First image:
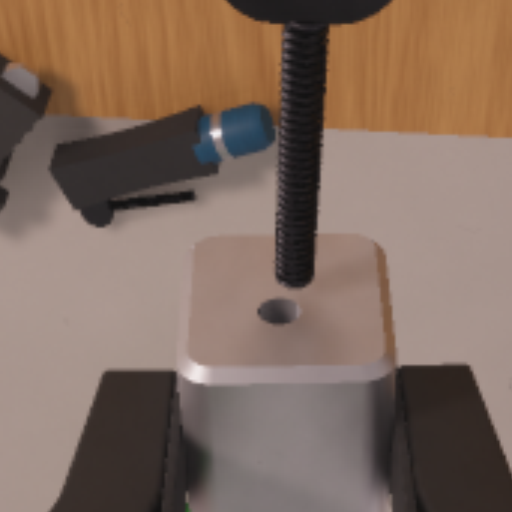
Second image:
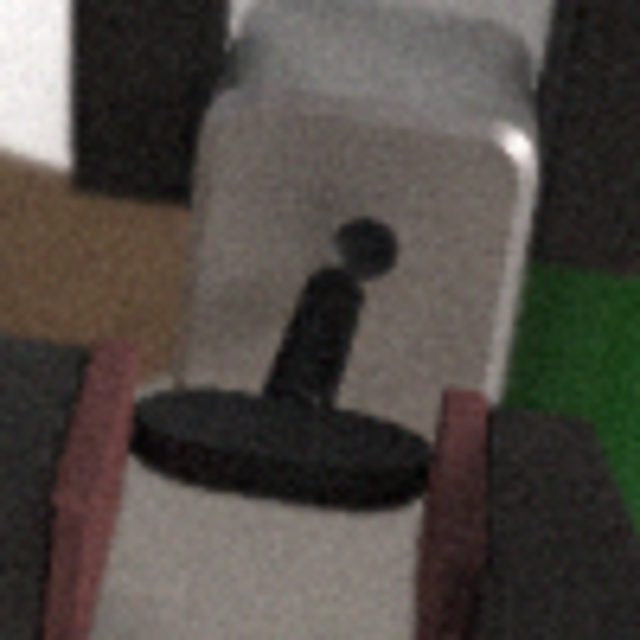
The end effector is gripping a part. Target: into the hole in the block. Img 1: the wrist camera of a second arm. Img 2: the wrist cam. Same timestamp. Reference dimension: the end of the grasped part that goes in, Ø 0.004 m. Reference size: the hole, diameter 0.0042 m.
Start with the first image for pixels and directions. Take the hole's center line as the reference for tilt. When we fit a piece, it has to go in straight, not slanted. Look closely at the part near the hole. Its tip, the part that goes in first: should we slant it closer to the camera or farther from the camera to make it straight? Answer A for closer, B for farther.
A

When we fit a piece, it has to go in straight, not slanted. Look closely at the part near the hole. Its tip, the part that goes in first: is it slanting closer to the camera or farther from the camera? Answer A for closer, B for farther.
B

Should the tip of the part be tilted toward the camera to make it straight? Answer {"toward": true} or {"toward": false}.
{"toward": true}

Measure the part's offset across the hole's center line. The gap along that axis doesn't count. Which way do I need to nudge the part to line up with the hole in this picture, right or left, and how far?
Left, 1.5 mm

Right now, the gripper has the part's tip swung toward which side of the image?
Left

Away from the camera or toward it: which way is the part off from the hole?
away

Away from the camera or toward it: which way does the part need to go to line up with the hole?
toward
